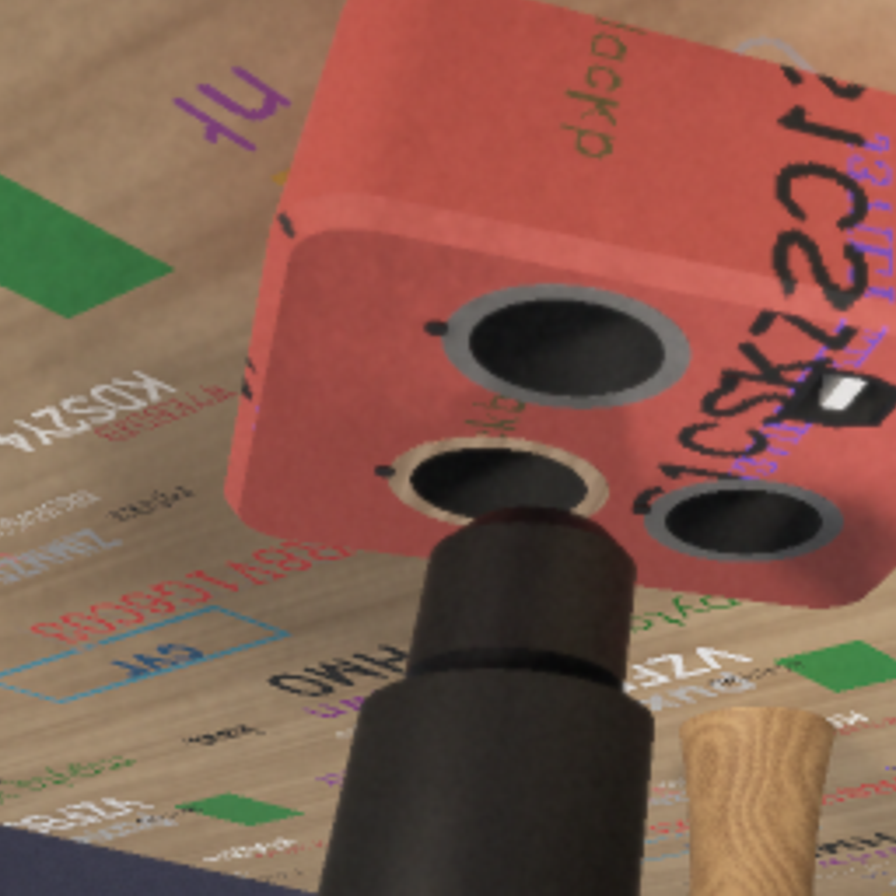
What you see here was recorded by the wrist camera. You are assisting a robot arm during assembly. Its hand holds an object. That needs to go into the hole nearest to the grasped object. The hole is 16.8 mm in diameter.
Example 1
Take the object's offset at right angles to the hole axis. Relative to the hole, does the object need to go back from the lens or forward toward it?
Forward toward the lens, 1.7 mm.
